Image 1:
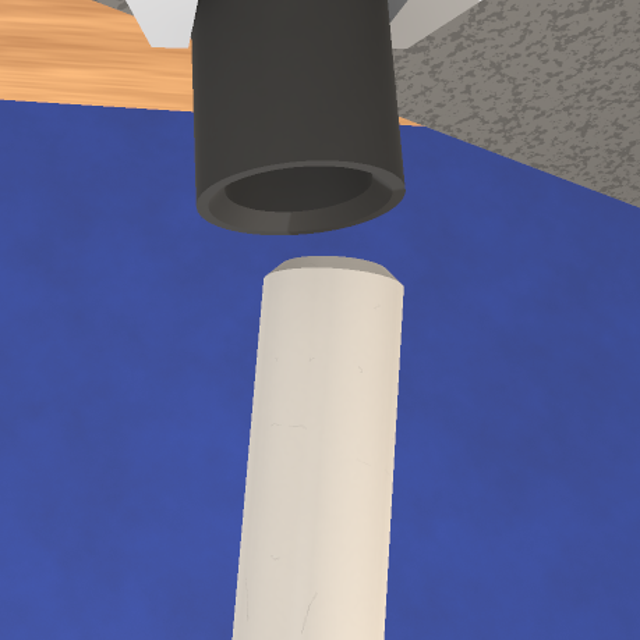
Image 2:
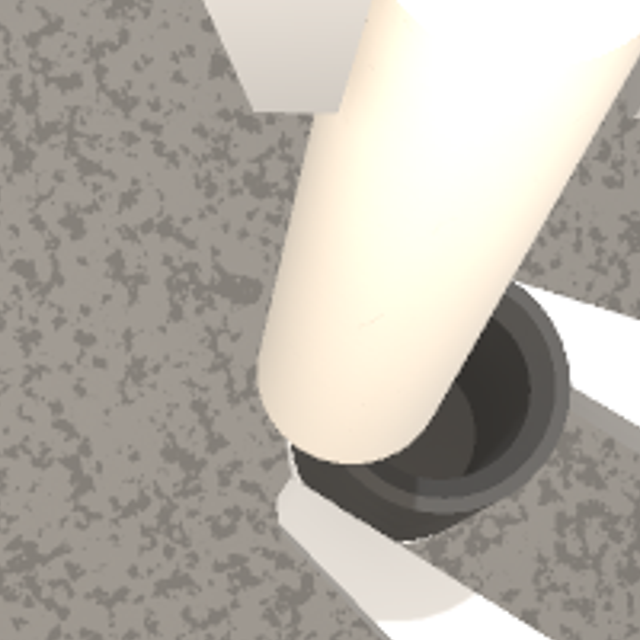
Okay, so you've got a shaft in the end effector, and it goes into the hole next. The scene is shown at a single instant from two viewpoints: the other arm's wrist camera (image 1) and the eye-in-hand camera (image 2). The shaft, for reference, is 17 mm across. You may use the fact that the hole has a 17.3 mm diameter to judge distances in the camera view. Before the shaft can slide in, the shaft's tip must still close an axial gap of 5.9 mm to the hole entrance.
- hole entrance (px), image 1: (298, 202)
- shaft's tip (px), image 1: (333, 269)
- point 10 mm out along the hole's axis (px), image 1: (303, 283)
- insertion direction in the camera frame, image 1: [-0.01, -0.97, 0.25]
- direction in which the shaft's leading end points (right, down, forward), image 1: [0.11, -0.98, 0.18]
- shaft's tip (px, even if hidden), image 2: (347, 379)
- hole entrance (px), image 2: (444, 387)
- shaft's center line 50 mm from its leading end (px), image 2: (433, 161)
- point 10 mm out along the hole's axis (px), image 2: (460, 369)
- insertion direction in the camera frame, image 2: [0.01, 0.00, 1.00]
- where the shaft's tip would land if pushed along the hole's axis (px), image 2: (341, 389)
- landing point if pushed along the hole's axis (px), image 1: (330, 224)
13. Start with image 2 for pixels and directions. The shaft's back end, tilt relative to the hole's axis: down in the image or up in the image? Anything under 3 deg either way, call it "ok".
up
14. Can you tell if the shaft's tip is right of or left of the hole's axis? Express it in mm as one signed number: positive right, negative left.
-9.8
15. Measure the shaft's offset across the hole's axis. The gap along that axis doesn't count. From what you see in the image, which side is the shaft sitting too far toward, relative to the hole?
The left
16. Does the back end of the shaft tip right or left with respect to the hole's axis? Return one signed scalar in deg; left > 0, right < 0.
-1
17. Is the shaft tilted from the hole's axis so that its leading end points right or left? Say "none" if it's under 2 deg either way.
none
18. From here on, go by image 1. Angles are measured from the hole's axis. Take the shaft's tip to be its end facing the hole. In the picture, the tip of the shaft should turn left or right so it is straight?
left
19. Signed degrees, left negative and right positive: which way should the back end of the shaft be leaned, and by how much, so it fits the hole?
+8°
